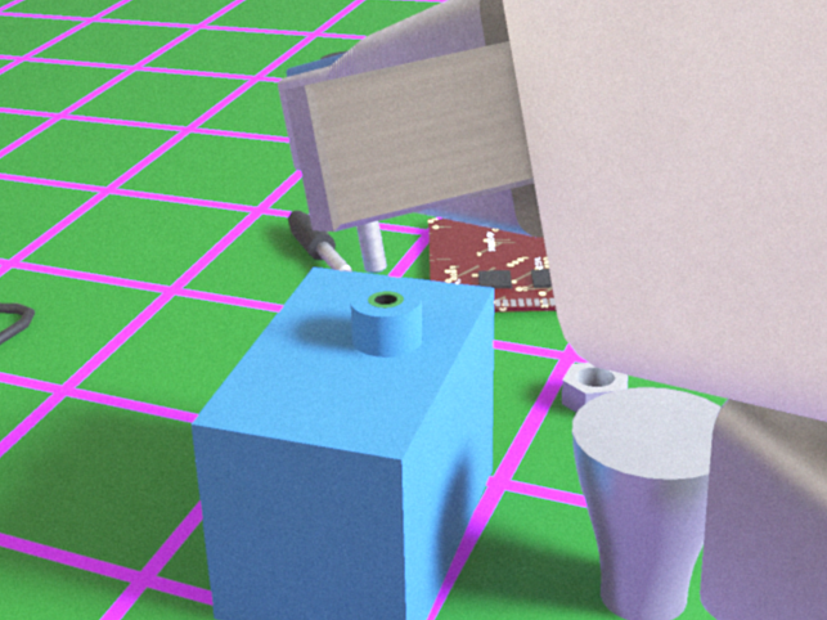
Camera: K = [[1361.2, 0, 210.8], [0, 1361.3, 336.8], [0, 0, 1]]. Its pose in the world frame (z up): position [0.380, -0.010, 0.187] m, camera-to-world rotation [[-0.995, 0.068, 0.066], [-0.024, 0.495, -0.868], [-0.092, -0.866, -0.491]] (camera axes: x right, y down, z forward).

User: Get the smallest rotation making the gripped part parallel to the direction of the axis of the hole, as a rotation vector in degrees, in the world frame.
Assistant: [-7, -8, 0]
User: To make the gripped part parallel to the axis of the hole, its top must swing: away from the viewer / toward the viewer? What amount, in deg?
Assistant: Toward, 7°
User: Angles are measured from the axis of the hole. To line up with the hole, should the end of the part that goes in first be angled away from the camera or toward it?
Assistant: away
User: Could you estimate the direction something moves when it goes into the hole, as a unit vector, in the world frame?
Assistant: [0.00, 0.00, -1.00]
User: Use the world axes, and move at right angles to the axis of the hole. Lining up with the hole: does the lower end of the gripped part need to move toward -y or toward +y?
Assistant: -y
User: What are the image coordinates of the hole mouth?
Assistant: (385,299)
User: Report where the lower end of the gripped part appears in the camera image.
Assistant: (376,270)
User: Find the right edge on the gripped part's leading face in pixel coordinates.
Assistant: (383,269)
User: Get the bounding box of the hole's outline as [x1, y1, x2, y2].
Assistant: [374, 294, 397, 305]
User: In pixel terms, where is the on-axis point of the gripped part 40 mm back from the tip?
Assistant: (335,57)
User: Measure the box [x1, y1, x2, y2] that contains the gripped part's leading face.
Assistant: [368, 267, 383, 273]
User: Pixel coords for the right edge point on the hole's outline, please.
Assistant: (397,299)
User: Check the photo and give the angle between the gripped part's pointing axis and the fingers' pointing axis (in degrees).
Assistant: 78°
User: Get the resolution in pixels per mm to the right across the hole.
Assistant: 5.4
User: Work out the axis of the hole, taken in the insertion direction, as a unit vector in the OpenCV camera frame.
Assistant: [0.09, 0.87, 0.49]
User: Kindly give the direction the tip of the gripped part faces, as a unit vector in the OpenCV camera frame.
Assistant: [0.22, 0.90, 0.37]
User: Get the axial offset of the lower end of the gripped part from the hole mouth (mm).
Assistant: 7.2 mm
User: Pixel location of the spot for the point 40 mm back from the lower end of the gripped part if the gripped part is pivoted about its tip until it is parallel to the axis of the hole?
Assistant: (368,60)
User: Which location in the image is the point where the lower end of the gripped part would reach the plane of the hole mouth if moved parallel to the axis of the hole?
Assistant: (377,304)
